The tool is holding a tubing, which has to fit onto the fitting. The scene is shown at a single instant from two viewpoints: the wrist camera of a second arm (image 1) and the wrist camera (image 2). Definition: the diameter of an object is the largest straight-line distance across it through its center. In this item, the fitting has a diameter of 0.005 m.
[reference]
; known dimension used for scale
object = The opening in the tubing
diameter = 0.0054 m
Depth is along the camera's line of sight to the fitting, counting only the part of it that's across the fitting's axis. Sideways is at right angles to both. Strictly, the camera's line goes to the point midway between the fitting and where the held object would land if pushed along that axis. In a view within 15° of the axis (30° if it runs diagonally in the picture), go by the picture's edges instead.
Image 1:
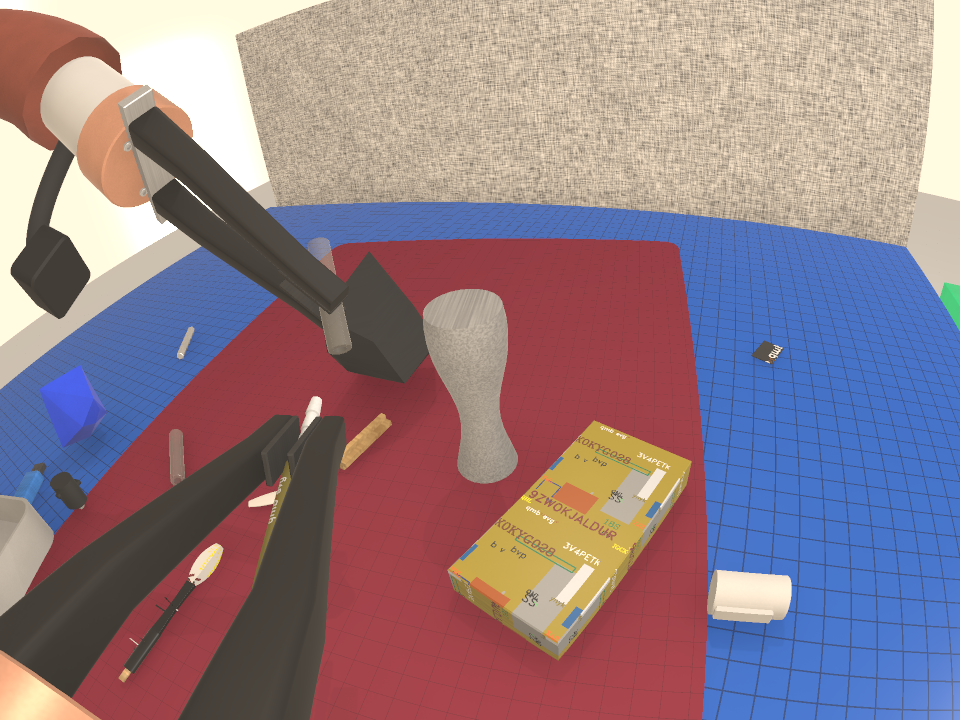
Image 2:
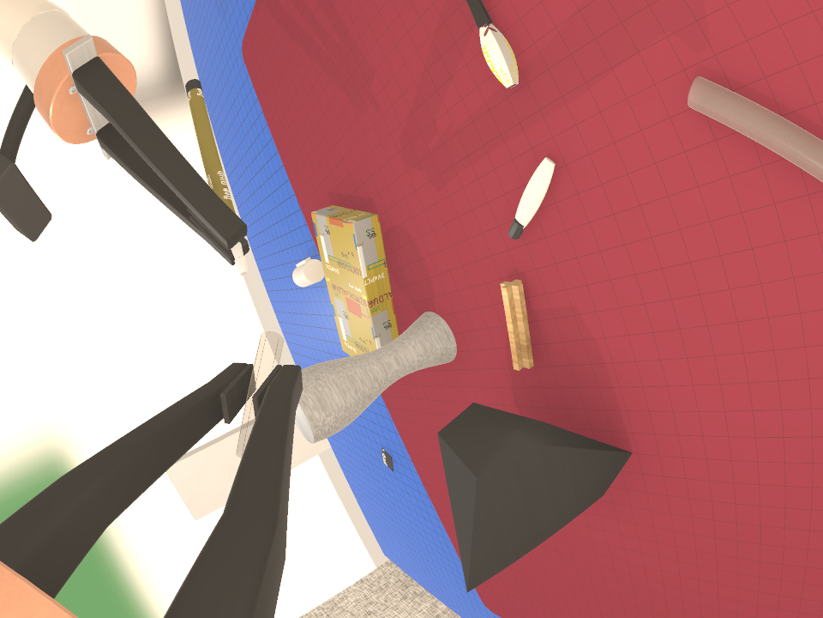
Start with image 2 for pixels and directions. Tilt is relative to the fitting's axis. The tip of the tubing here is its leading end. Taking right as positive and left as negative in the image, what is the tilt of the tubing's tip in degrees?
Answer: 28°
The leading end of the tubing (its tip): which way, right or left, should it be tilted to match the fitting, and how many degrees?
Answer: Left, 28°
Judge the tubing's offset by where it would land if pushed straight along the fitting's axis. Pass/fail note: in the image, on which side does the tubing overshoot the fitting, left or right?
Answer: Right
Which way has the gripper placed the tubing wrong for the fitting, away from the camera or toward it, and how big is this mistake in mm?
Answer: Away from the camera, 2 mm.
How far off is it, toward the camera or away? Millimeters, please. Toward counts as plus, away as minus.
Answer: -2 mm
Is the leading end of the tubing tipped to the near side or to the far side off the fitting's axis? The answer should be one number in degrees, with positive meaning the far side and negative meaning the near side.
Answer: +22
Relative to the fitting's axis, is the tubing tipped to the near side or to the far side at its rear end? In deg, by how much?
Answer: Near side, 22°
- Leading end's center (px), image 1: (340, 349)
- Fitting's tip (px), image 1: (316, 400)
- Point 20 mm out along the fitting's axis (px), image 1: (328, 362)
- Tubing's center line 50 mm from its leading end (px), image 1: (318, 245)
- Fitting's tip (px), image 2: (244, 273)
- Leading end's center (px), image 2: (272, 337)
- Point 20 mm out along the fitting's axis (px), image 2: (259, 316)
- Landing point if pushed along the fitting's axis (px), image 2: (250, 273)
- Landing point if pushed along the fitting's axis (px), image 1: (324, 404)
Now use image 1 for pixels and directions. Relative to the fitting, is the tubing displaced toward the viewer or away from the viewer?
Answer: Away from the viewer
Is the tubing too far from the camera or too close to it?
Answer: Too far from the camera, by 1 mm.
